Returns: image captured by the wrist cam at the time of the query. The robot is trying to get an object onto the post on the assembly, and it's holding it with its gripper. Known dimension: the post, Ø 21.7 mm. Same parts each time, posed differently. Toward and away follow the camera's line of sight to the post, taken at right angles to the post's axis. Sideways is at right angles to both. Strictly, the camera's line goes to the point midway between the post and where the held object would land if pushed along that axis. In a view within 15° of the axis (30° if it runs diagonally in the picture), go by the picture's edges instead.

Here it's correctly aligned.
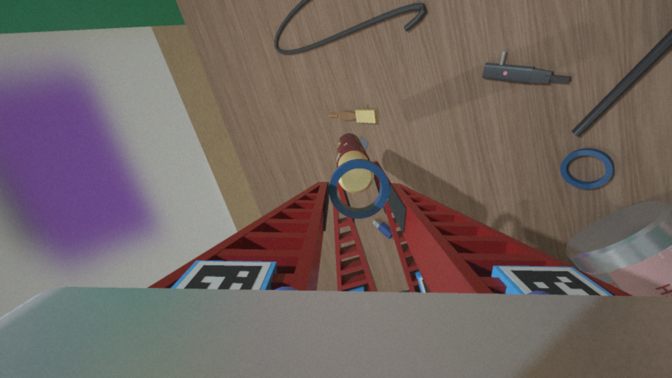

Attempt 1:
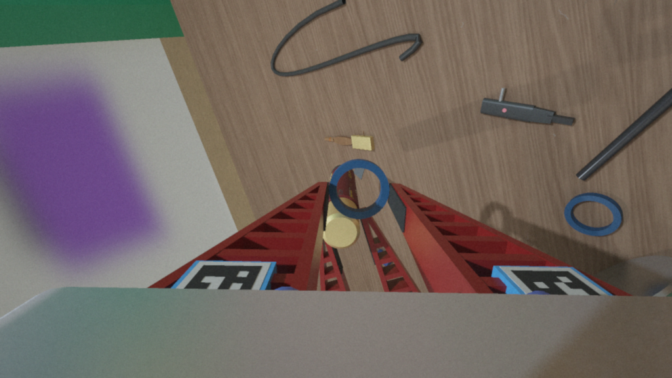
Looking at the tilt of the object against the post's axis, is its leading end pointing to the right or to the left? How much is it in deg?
2° right
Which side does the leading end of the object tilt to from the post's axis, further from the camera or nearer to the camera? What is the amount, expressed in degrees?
2° further
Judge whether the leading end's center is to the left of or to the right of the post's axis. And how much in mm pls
10.6 mm right
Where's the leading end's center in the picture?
(358, 187)
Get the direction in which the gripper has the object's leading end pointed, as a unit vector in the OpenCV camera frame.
[0.05, -0.23, 0.97]

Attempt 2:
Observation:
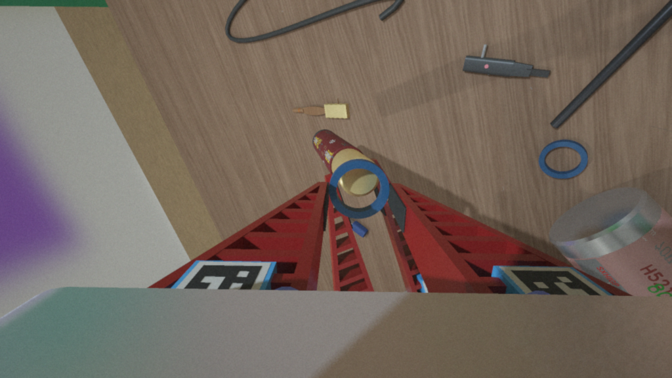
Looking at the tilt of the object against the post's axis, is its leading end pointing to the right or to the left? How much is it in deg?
11° right
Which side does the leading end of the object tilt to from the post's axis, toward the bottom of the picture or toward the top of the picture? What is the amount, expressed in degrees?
1° down
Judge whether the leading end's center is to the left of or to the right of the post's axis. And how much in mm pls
2.2 mm left
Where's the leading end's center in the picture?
(358, 187)
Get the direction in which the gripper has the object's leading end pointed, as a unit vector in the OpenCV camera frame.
[0.00, -0.29, 0.96]

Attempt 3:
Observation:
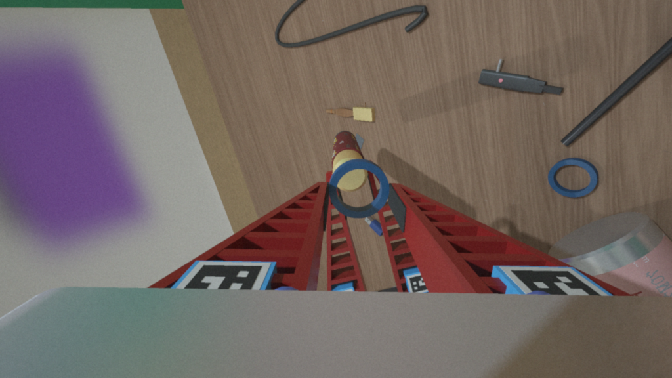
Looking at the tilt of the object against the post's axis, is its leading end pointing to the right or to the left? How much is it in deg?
1° left
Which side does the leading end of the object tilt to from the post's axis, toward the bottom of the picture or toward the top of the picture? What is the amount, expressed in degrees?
3° up
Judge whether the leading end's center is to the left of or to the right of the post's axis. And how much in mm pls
3.1 mm right
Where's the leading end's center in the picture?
(358, 186)
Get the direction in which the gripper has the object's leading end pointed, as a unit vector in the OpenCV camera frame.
[-0.02, -0.35, 0.94]

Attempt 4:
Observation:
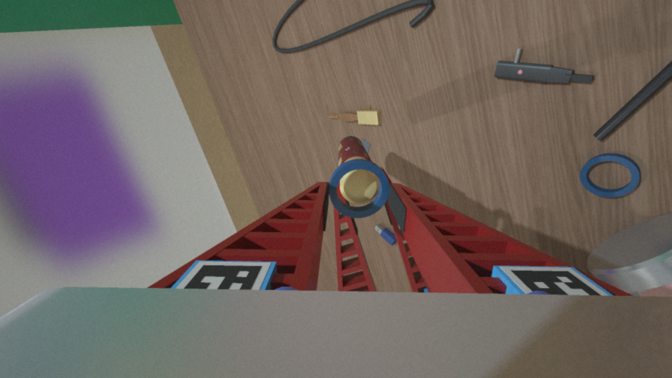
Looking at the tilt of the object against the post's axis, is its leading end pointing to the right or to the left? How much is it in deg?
3° left
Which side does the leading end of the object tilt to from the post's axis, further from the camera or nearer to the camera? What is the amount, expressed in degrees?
6° nearer
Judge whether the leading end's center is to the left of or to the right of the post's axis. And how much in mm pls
1.1 mm left
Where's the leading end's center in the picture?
(357, 186)
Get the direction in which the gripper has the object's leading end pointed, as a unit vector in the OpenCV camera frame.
[-0.07, -0.37, 0.93]

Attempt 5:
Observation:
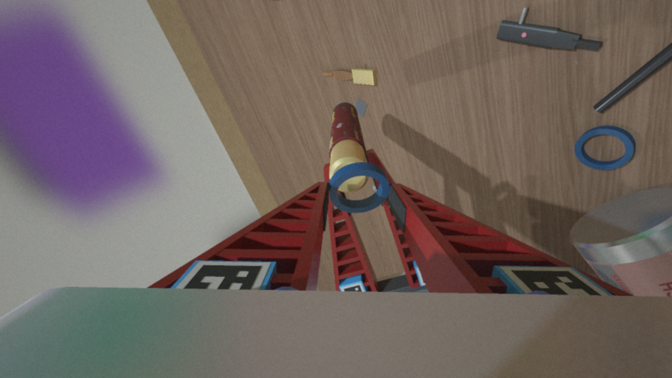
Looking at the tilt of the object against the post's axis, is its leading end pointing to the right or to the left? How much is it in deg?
3° left
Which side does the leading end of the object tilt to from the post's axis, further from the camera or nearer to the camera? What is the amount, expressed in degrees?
17° nearer
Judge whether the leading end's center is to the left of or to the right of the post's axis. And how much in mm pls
4.2 mm right
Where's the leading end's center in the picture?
(358, 184)
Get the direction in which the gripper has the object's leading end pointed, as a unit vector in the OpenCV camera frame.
[-0.09, -0.70, 0.71]

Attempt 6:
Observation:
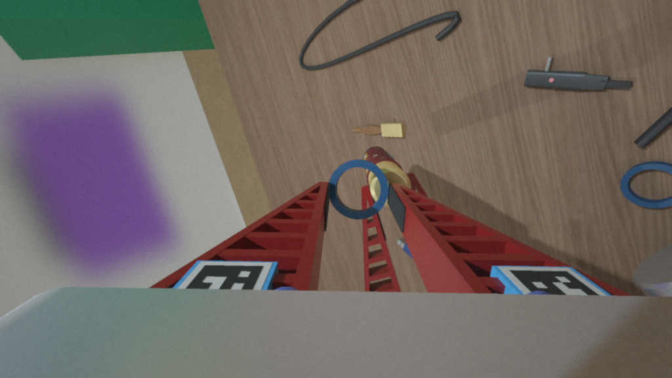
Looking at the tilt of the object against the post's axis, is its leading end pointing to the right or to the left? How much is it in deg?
5° right
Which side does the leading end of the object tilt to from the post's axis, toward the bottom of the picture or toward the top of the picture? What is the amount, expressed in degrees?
5° down
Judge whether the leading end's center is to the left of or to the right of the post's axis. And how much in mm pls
17.2 mm left
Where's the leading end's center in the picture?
(358, 188)
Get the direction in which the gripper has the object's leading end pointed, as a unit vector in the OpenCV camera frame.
[0.14, -0.13, 0.98]

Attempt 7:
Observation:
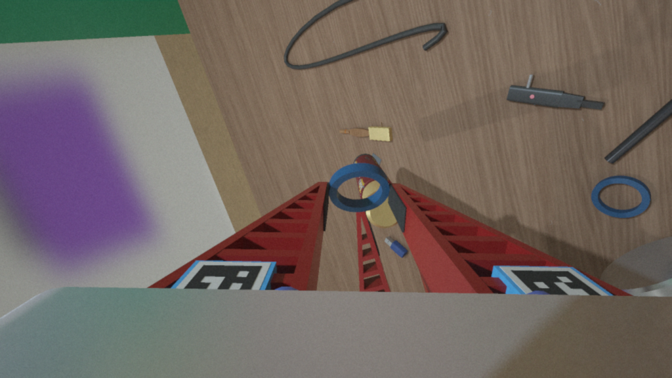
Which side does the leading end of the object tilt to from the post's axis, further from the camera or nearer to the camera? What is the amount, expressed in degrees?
30° nearer
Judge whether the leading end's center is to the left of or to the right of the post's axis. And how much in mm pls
8.7 mm left
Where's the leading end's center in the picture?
(358, 184)
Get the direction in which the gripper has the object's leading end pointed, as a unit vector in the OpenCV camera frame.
[-0.05, -0.73, 0.68]
